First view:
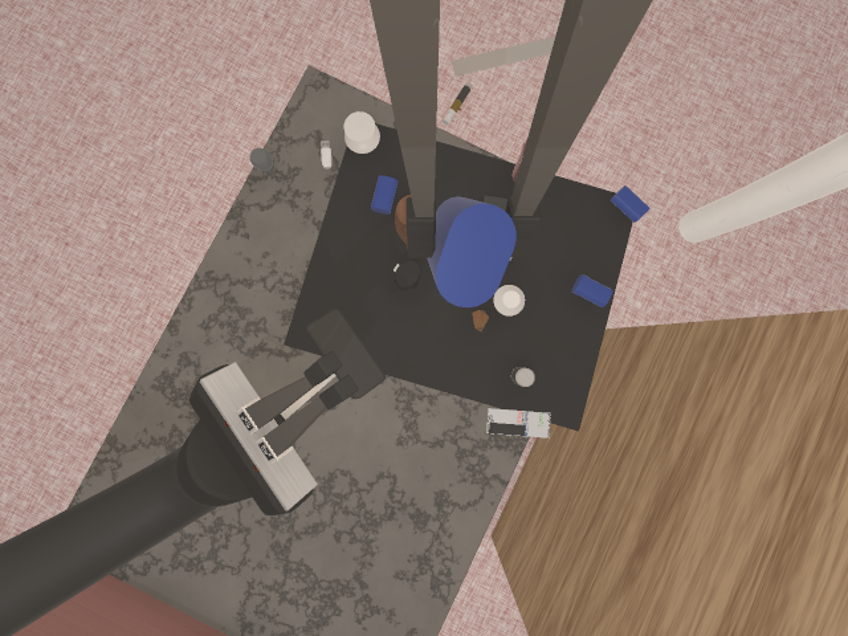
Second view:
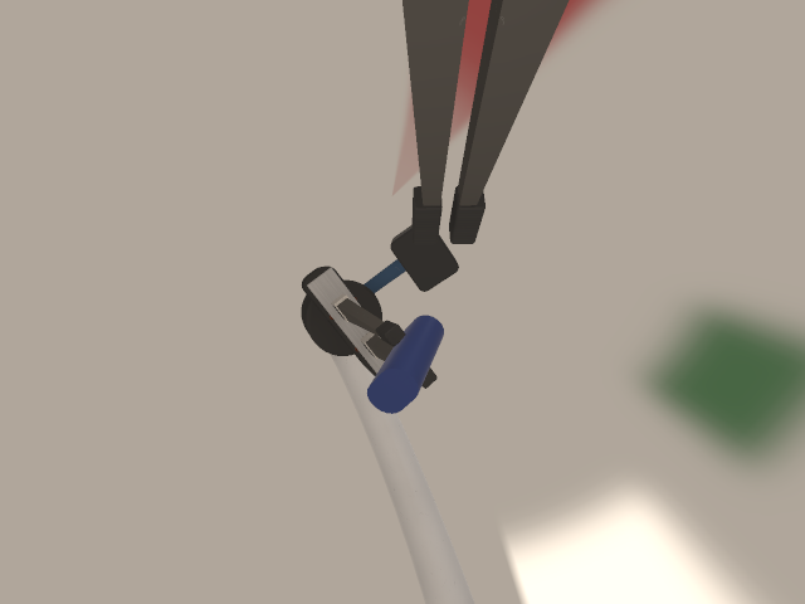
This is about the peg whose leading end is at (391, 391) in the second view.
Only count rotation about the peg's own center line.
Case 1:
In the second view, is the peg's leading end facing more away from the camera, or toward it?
Toward

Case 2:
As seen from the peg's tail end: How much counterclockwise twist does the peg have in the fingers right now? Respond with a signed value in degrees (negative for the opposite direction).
-19

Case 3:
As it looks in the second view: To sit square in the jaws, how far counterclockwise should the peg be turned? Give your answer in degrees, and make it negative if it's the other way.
-19

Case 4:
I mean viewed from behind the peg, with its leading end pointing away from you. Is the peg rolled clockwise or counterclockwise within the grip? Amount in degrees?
19° clockwise

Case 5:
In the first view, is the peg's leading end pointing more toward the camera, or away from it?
Away
